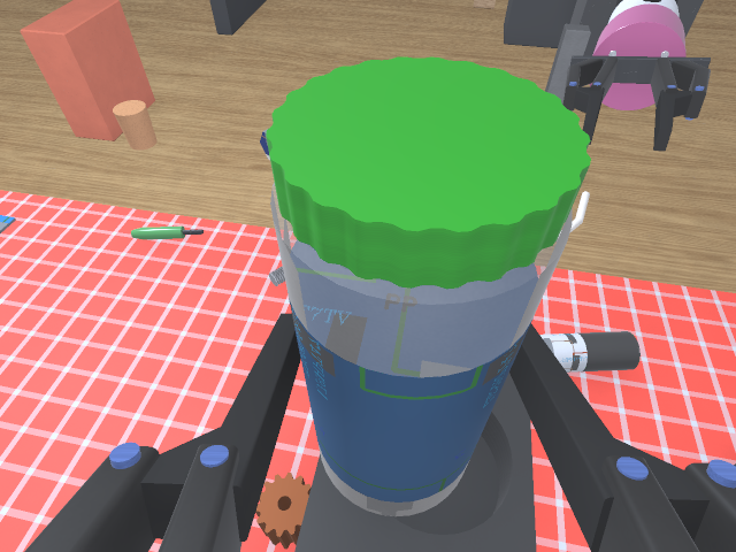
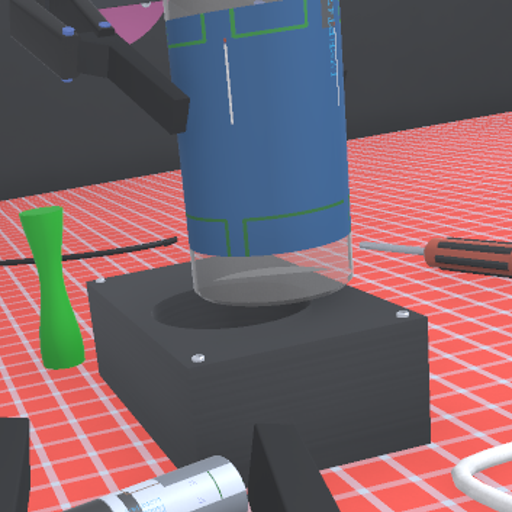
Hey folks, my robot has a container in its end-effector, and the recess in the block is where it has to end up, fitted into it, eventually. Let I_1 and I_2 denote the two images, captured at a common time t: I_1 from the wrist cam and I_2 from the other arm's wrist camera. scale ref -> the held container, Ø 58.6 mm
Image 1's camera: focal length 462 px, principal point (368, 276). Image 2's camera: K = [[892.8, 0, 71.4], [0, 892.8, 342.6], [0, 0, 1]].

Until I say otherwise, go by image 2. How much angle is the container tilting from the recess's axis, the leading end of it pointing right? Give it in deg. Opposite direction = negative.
0
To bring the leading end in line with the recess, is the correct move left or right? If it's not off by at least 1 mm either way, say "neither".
left
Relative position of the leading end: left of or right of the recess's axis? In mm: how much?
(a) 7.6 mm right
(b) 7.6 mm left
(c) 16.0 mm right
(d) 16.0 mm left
c
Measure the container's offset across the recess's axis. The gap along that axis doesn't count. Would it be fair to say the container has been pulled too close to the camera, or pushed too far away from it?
pushed
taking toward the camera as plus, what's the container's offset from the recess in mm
-6.0 mm
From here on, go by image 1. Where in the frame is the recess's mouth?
(435, 450)
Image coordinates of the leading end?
(393, 437)
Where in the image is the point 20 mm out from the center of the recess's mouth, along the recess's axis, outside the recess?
(441, 429)
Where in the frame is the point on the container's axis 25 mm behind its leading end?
(396, 408)
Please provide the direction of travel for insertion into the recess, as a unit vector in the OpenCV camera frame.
[0.00, 0.67, 0.75]
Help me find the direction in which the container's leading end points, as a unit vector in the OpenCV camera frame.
[0.00, 0.67, 0.75]
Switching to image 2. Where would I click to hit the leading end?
(272, 285)
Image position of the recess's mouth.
(230, 304)
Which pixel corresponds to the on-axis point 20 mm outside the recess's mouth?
(225, 252)
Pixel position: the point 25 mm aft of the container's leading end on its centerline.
(267, 219)
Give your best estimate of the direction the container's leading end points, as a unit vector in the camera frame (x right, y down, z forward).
[0.14, 0.94, 0.30]
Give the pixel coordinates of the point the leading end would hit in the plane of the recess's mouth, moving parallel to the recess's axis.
(273, 295)
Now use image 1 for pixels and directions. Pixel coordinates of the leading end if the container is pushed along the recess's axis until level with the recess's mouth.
(393, 441)
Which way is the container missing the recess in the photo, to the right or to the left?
It's missing it to the left.
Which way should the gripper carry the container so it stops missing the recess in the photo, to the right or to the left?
It should carry it to the right.
